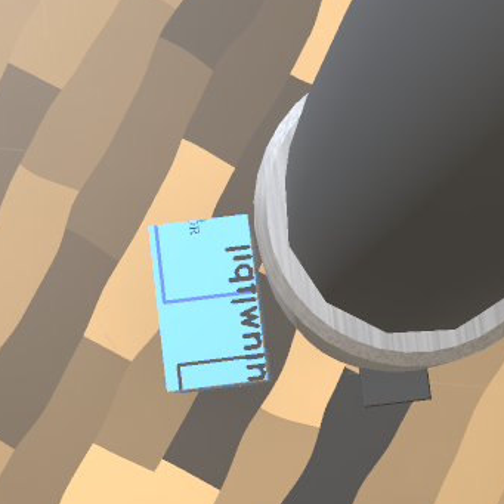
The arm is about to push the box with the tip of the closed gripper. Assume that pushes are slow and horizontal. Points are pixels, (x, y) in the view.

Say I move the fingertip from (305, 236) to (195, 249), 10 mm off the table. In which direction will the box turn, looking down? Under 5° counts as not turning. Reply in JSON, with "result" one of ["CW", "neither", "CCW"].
{"result": "CCW"}
